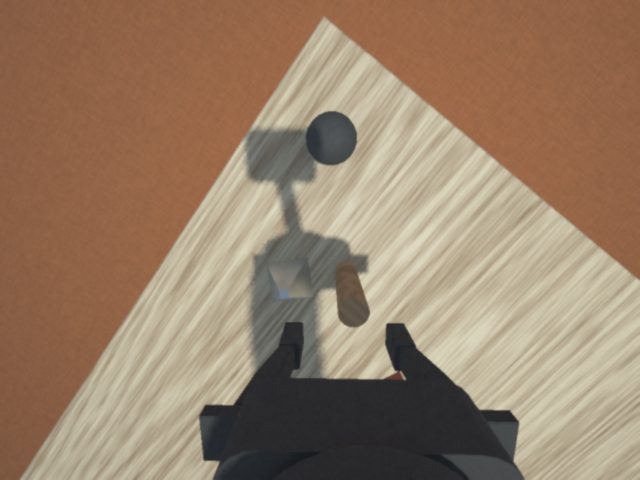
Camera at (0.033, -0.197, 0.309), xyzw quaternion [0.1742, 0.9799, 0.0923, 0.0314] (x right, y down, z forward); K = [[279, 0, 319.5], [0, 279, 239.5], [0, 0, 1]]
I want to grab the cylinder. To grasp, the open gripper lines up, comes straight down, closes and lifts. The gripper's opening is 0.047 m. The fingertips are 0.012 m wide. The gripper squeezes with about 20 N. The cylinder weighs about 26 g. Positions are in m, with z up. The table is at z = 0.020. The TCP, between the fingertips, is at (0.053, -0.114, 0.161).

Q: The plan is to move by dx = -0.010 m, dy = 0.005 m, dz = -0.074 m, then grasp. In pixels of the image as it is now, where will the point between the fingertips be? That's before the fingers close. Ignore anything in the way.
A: (352, 289)

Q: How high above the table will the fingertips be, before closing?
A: 0.067 m

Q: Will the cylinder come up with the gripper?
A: Yes

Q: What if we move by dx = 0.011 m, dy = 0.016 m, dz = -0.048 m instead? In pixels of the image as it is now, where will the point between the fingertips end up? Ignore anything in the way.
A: (334, 323)

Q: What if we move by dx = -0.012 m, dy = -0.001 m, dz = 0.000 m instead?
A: (362, 325)

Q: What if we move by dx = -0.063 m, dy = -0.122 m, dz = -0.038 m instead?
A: (371, 100)

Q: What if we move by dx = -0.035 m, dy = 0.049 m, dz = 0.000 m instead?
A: (427, 388)
